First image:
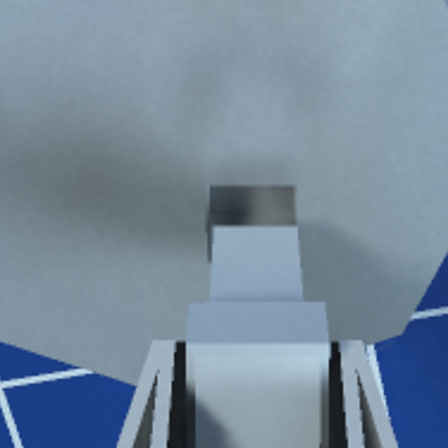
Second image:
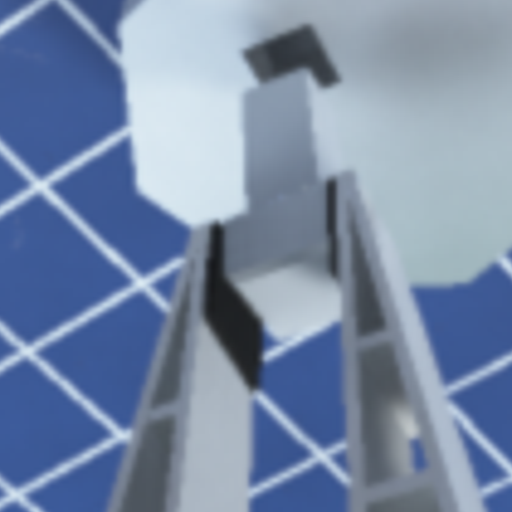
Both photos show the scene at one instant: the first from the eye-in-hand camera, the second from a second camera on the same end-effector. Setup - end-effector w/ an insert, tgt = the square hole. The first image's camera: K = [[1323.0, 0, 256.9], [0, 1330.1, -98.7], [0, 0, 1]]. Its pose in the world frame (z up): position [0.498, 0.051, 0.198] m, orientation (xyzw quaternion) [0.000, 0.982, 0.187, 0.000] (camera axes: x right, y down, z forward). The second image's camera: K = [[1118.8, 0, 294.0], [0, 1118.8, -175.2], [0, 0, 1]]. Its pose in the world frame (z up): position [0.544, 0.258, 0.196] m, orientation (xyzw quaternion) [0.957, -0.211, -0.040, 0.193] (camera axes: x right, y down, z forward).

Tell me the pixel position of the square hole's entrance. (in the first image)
(251, 224)
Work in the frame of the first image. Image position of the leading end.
(255, 265)
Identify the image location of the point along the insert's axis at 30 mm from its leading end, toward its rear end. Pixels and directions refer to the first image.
(257, 392)
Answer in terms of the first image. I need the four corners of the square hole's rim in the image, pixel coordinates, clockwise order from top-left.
(205, 186), (297, 186), (296, 262), (207, 262)
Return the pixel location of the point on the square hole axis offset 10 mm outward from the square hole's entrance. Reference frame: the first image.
(251, 269)
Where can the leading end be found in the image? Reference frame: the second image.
(288, 102)
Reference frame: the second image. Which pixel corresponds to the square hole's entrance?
(291, 66)
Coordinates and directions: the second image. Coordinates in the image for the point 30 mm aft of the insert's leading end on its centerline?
(303, 269)
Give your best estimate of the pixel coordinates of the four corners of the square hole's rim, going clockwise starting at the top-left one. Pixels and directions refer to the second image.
(239, 50), (310, 22), (342, 82), (272, 108)
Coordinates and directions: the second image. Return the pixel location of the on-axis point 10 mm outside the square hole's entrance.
(291, 104)
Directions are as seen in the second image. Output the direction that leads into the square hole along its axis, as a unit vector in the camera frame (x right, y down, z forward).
[0.00, -0.39, 0.92]
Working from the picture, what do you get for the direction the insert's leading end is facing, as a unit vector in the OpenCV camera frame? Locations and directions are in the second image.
[-0.07, -0.53, 0.84]
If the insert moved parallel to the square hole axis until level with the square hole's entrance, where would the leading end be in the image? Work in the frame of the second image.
(288, 68)
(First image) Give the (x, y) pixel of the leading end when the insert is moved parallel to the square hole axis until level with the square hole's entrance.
(255, 224)
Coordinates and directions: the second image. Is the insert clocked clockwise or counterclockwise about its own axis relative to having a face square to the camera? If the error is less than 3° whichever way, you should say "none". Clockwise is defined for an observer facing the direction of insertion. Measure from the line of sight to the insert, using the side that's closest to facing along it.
Counterclockwise
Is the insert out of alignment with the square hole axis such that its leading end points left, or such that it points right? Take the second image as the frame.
Left
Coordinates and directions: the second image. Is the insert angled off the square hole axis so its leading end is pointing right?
No
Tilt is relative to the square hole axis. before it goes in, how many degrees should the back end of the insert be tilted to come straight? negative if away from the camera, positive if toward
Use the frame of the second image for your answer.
+9°
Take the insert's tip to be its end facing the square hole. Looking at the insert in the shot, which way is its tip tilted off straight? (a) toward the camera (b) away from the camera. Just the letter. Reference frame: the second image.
a
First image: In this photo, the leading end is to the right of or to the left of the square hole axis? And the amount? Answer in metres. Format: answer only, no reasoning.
Right, 0.0005 m
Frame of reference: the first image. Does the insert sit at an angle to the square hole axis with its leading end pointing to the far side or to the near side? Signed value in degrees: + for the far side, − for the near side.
10
